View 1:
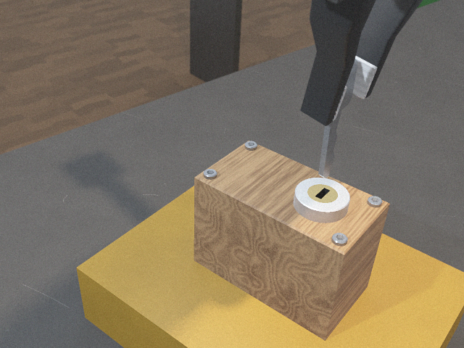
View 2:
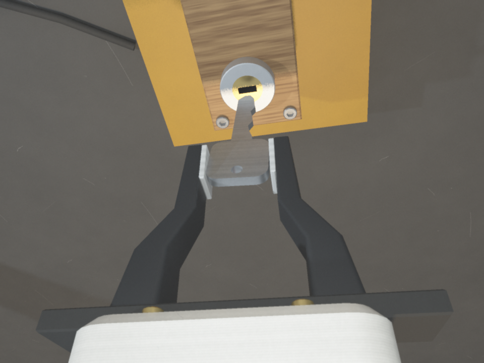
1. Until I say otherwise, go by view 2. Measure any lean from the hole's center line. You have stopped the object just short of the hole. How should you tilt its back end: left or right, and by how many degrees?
Right, 3.0°
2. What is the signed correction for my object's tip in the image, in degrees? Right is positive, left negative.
-3.0°
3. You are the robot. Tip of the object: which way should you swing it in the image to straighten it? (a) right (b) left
b
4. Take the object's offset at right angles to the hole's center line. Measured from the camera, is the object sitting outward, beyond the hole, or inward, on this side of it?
Inward
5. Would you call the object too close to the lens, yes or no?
Yes
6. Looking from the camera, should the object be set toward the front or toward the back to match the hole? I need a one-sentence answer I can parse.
It should be set toward the back.
